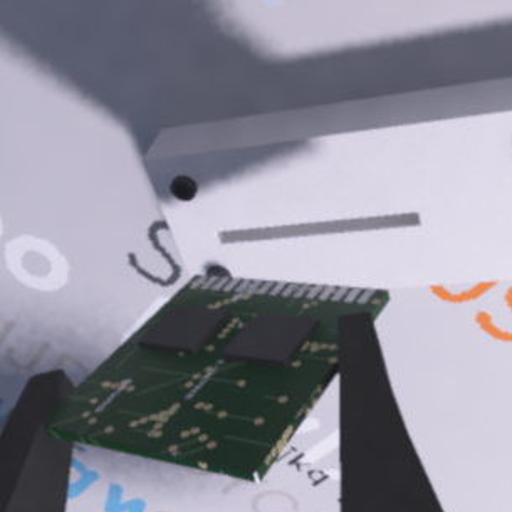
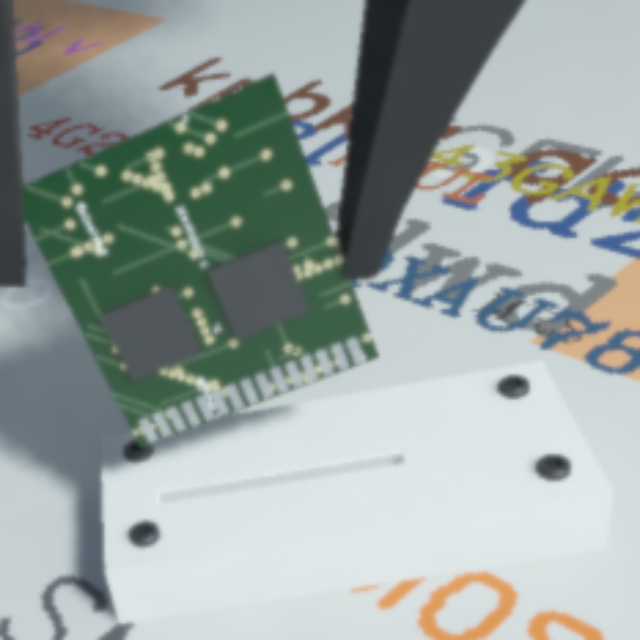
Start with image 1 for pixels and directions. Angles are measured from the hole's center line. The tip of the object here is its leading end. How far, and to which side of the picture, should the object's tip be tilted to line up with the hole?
16° to the left
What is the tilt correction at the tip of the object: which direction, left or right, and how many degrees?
Left, 16°
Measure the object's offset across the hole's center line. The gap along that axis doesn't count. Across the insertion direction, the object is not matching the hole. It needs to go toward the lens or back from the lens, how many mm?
Toward the lens, 1.0 mm.
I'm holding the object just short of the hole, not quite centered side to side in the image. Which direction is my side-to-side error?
Leftward.
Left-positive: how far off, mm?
1.1 mm
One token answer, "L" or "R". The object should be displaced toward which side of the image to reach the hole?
R
